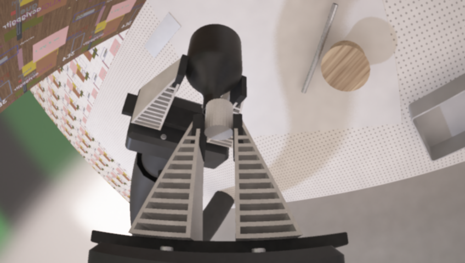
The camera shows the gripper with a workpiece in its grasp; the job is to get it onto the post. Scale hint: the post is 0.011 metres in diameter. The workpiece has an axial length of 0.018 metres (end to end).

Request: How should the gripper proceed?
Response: Shift the workpiece 0.53 cm left and 0.84 cm away from the camera. Then guide it straight on.
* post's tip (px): (210, 112)
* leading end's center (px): (219, 107)
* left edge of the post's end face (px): (202, 112)
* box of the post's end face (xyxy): [202, 107, 219, 117]
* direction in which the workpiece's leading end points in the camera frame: [-0.01, -0.84, 0.55]
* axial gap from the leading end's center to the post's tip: 0.21 cm
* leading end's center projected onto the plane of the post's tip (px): (219, 104)
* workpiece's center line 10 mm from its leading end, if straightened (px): (219, 120)
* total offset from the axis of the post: 0.99 cm
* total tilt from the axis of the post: 0°
